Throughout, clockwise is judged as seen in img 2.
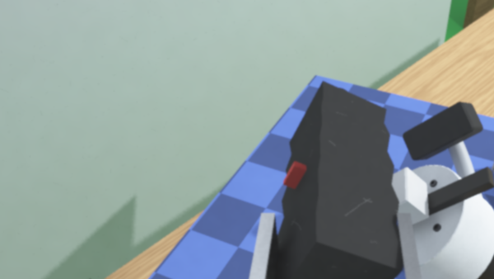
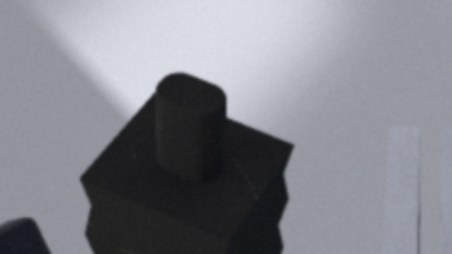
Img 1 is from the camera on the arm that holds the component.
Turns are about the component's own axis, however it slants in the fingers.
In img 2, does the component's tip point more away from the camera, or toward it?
Toward

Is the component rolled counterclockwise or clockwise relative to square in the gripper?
Counterclockwise

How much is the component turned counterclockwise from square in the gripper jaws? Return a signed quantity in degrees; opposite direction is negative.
+27
